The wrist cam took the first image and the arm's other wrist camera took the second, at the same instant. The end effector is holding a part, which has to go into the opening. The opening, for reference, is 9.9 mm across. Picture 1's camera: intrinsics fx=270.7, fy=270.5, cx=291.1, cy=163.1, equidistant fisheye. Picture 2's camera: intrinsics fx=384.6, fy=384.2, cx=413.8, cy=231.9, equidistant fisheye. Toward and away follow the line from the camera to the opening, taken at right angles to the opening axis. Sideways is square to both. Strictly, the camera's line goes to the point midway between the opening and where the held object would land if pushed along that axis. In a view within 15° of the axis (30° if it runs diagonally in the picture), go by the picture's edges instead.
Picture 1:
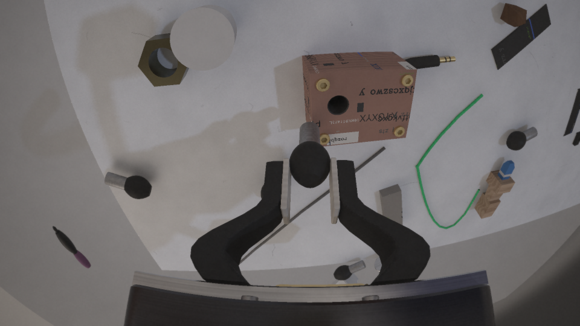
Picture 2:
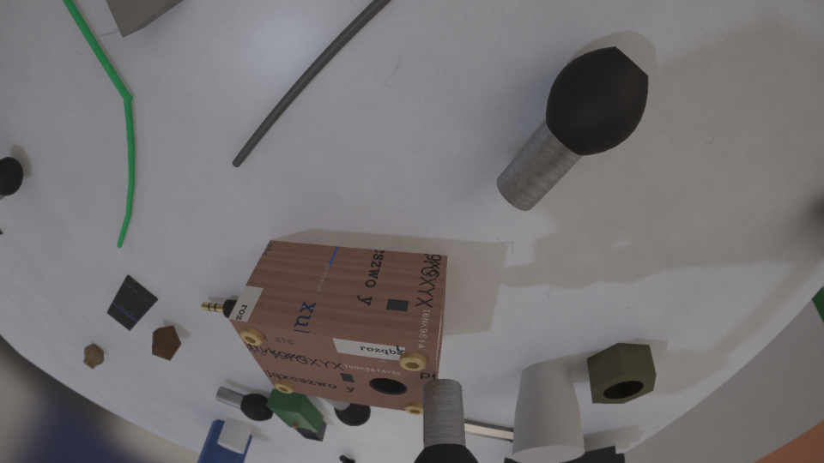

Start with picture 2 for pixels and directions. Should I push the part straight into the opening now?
No. Swing the part's rear end 8 degrees to the left, pivoting on its tip. Move the part 14.1 mm to the left and 11.7 mm further from the camera. Then guide it straight in.
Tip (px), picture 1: (309,129)
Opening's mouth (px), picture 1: (338,105)
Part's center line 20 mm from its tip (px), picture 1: (309,154)
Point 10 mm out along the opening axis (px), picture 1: (343,115)
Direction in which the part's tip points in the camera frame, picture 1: [0.04, -0.64, 0.77]
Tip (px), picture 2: (442,386)
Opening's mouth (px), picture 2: (388,386)
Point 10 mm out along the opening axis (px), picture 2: (381,419)
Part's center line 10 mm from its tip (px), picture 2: (443,423)
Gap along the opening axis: 3.0 mm
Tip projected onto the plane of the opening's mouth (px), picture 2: (443,376)
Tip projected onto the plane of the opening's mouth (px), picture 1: (308,126)
